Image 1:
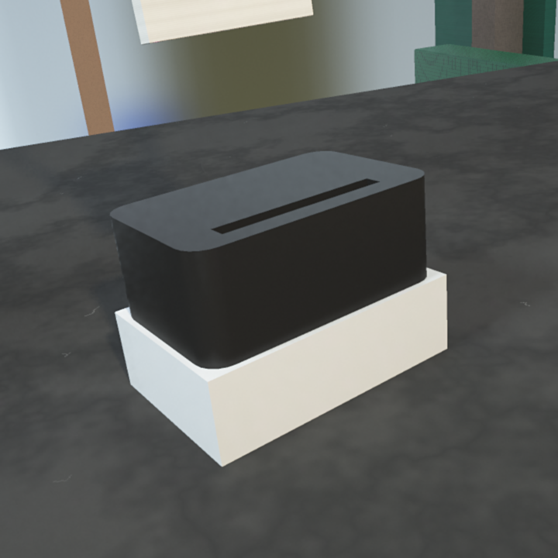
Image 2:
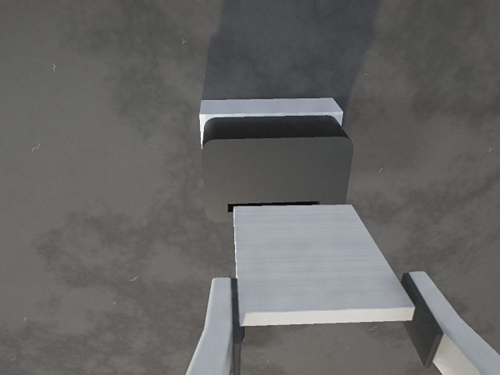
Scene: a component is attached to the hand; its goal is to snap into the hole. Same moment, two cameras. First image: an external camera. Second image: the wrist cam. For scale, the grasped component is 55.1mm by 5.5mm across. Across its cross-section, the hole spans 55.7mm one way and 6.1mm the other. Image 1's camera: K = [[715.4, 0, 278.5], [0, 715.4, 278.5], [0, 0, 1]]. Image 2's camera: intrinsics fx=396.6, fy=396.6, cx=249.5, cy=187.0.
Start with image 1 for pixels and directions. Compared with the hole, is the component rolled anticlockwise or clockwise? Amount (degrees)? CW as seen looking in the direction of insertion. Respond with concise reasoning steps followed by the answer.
Across its leading end, its midline runs from x=145, y=44 to x=308, y=16
Matched to the hole, that would run from x=146, y=44 to x=307, y=16
So it's rolled about 1° clockwise
Answer: clockwise, 1°

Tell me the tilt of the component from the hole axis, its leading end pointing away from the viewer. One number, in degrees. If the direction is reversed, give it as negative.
-4

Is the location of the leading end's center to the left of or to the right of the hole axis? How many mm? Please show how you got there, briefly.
Leading end at x=232, y=29, hole at x=300, y=204
Gap along the axis ≈ 46.6 mm
Pushed straight in, it lands at x=251, y=184
Its miss has a component of 46.2 px to the left
Scale that way ≈ 3.36 px/mm
Offset = 46.2 / 3.36 = 13.8 mm
Answer: left, 13.8 mm

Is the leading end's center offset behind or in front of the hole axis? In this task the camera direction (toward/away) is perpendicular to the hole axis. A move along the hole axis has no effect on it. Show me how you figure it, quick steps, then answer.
Image 1: leading end at x=232, y=29, hole at x=300, y=204
Image 2: leading end at x=292, y=210, hole at x=273, y=206
Let g be the gap along the axis, d the offset away from image 1's camera, and s the offset to the right in image 1
s ≈ -13.8 mm
In image 1 it looks 51.9 mm out along the axis: 0.95 g + 0.3 d + 0.01 s = 51.9
In image 2 it looks 3.6 mm out along the axis: 0.56 g - 0.58 d + 0.59 s = 3.6
Solving: g = 46.9 mm, d = 25.0 mm
Answer: behind

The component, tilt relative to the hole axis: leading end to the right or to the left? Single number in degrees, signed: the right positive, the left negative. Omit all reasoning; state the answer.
3

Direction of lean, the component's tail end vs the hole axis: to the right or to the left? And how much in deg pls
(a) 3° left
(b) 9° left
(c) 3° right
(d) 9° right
a
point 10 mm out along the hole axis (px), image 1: x=296, y=169
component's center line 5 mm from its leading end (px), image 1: x=228, y=11
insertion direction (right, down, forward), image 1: [0.11, 0.91, 0.40]
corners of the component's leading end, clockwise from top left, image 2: x=233, y=206, x=351, y=204, x=349, y=214, x=233, y=216
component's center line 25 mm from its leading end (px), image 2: x=302, y=239
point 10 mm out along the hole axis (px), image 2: x=275, y=216
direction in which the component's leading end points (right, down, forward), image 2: [-0.06, -0.43, 0.90]
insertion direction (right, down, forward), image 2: [-0.06, -0.51, 0.86]
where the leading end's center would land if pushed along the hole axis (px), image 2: x=279, y=164
